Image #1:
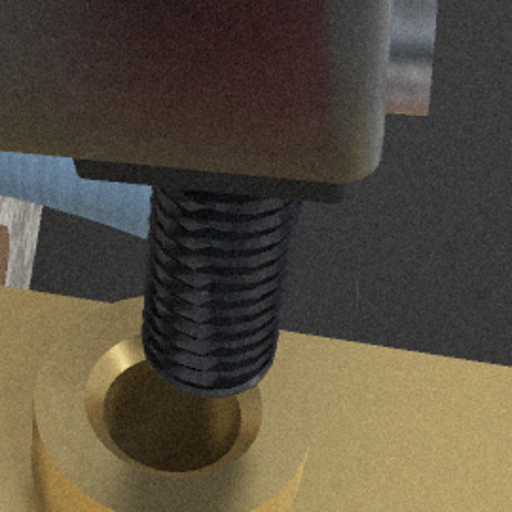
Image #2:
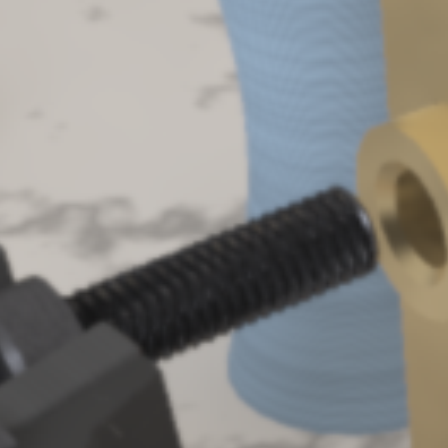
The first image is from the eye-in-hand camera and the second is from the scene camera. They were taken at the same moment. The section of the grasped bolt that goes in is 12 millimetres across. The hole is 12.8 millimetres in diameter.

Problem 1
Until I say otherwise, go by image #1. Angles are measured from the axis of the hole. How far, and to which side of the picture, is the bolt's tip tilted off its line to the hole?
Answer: 2° to the right
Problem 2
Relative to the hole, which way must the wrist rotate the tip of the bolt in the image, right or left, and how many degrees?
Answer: Left, 2 degrees
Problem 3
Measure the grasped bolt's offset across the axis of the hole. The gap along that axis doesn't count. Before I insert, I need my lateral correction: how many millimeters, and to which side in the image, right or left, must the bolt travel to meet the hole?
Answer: 2.2 mm, left
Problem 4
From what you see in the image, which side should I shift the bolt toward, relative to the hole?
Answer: The left
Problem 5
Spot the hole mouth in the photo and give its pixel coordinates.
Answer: (174, 400)
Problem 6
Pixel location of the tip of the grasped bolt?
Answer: (208, 346)
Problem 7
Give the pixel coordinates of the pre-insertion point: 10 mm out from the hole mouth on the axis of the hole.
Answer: (185, 326)
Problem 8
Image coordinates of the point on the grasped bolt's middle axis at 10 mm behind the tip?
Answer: (217, 267)
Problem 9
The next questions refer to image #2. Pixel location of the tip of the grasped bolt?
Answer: (354, 229)
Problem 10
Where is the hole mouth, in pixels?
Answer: (410, 223)
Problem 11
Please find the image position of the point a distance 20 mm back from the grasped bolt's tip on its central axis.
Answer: (212, 288)
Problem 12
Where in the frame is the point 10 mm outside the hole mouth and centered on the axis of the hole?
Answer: (341, 249)
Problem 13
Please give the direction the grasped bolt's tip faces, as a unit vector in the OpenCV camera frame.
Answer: [0.79, -0.38, 0.47]
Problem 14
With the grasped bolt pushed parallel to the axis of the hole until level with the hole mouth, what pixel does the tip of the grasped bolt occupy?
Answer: (410, 208)
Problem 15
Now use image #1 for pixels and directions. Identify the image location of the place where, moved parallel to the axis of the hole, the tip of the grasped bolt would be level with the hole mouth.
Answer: (198, 404)
